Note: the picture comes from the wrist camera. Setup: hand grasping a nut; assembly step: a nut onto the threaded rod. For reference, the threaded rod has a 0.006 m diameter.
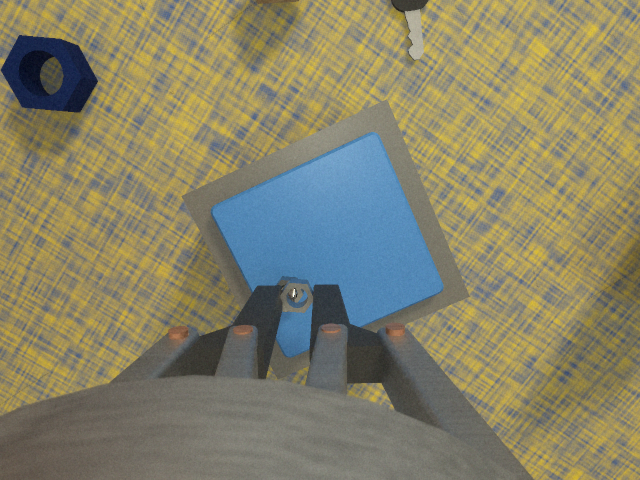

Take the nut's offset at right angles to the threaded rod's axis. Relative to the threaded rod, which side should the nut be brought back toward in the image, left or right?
Left

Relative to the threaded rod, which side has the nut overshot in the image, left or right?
Right

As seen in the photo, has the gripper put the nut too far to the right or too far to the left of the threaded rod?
It has put it too far to the right.

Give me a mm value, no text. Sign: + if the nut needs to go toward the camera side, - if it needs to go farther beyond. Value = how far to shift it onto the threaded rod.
-5.4
